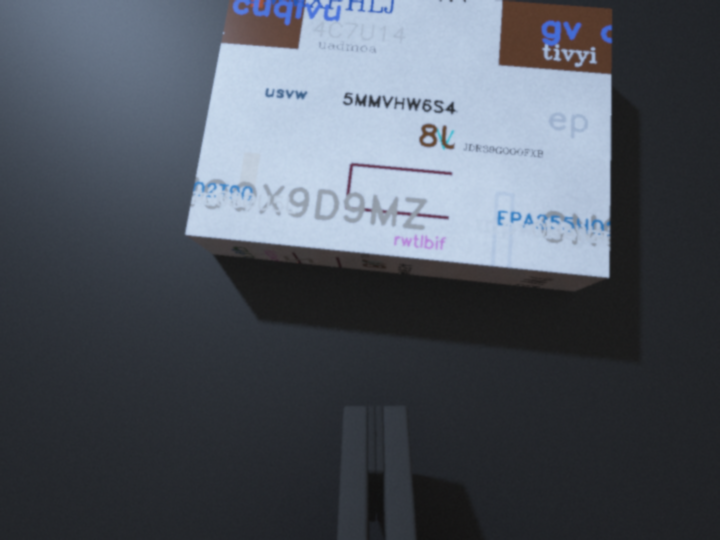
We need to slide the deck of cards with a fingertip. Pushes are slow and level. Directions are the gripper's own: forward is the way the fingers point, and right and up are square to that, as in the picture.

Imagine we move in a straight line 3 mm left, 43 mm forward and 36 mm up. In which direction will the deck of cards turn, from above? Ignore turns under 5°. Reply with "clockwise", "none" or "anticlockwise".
clockwise

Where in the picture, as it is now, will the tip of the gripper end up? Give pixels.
(362, 189)

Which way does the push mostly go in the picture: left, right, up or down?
up
